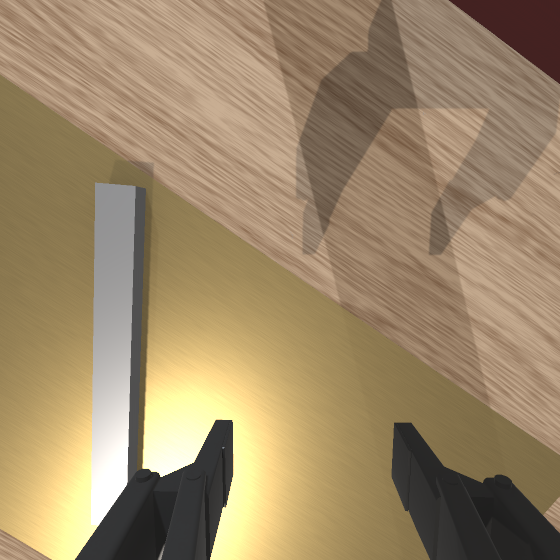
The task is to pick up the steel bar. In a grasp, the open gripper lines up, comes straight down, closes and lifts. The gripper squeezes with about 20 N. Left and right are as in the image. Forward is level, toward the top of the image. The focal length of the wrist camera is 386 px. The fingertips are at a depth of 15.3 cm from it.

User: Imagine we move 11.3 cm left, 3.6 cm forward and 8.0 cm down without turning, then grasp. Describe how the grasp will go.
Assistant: It's held firmly, and lifts cleanly.

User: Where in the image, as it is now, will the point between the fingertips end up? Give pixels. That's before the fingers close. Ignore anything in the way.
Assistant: [113, 312]

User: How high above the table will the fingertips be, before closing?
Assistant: 1.1 cm

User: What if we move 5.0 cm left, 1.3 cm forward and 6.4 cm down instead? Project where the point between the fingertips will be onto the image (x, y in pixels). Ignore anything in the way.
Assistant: [216, 359]

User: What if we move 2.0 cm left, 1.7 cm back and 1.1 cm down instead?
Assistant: [263, 470]

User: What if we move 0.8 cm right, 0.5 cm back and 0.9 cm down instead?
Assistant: [329, 448]

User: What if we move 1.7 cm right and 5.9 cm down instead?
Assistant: [337, 386]

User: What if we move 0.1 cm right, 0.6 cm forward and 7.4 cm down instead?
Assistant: [306, 365]
